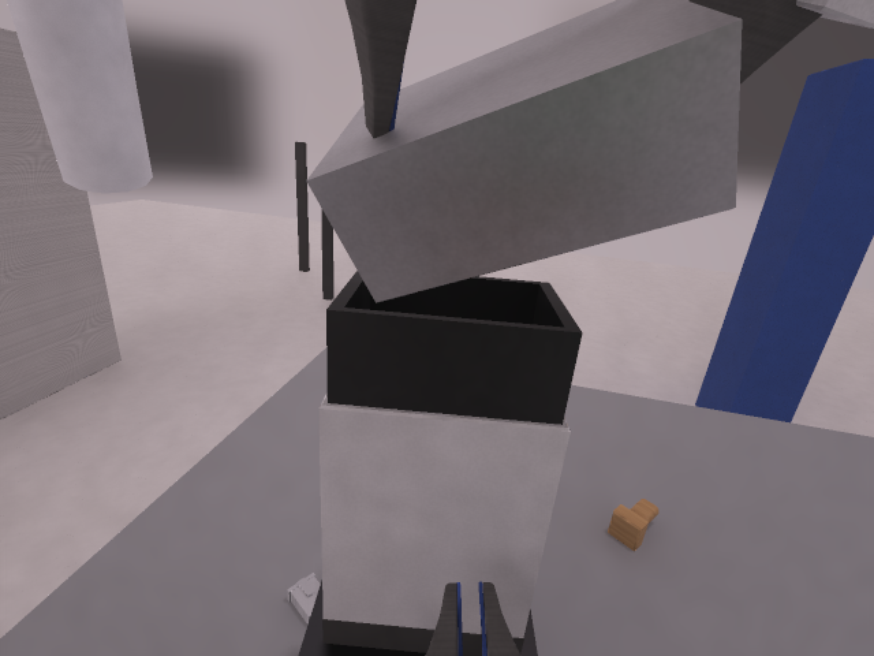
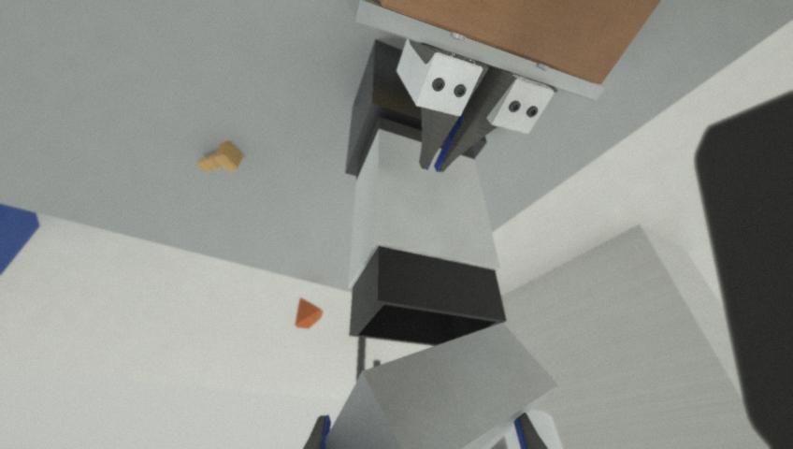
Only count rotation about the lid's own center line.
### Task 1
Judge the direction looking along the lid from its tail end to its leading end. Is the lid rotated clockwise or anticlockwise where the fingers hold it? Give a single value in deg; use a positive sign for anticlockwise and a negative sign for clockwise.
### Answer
-29

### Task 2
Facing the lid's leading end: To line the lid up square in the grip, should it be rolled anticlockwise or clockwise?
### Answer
clockwise

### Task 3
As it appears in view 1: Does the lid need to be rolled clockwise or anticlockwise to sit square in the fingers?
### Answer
anticlockwise

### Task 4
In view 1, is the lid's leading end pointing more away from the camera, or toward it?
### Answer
away
